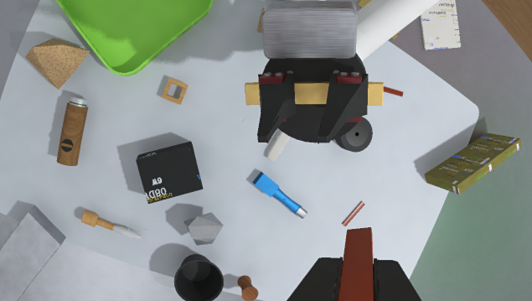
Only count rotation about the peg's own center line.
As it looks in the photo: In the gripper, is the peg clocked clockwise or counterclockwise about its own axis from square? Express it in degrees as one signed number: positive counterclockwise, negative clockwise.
9
